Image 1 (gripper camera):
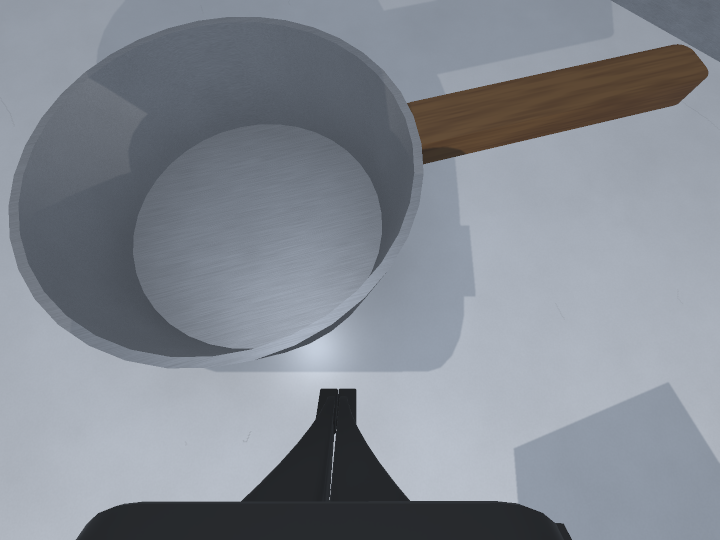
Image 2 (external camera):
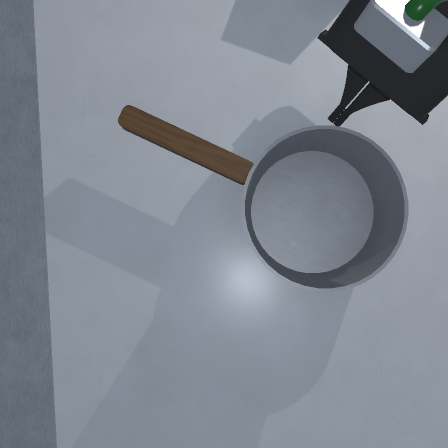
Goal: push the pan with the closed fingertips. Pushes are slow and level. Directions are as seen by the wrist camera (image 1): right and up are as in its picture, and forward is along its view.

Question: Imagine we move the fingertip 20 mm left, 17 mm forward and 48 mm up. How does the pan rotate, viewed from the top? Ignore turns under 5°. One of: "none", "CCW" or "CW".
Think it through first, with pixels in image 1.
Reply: The push goes from (338, 394) to (297, 279).
In image 1, it goes mostly up.
The center of mass is at (266, 203). Projected to the push's height, it's at (270, 212).
The push's line passes through the center of mass.
Pushing up, through the center of mass, slides it with almost no turn.
Answer: none
